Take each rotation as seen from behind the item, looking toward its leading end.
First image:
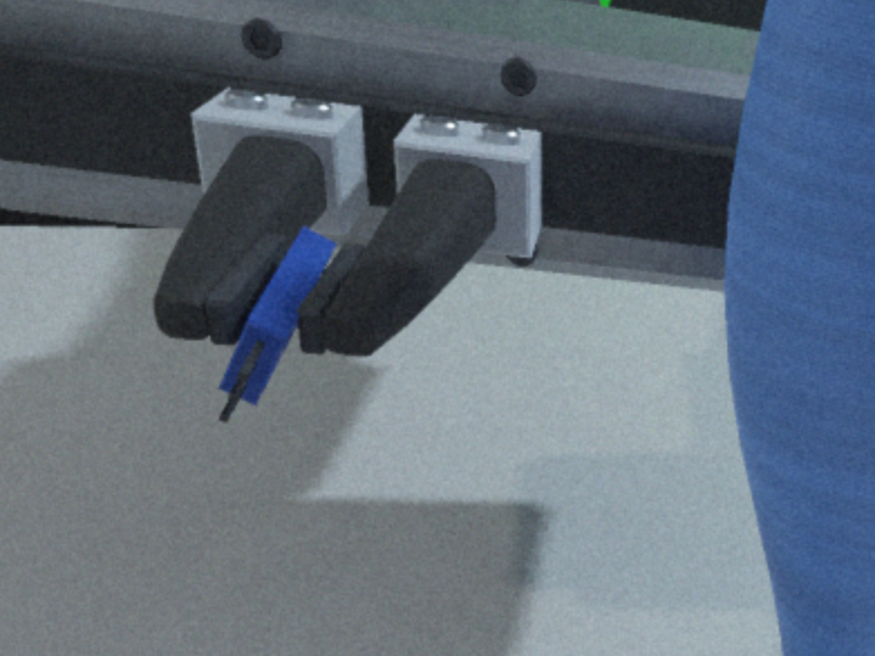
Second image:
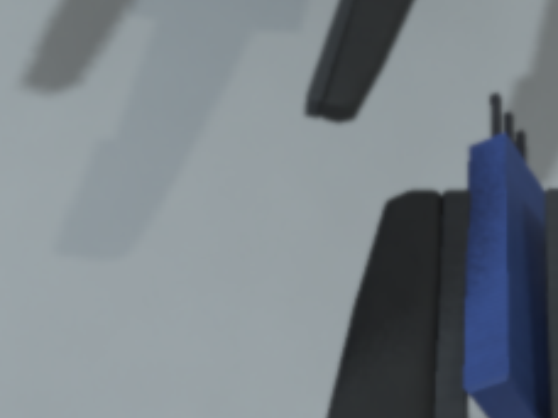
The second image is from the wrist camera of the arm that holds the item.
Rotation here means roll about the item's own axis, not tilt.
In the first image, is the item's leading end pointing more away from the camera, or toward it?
Toward

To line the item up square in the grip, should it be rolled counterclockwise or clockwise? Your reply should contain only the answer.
Clockwise
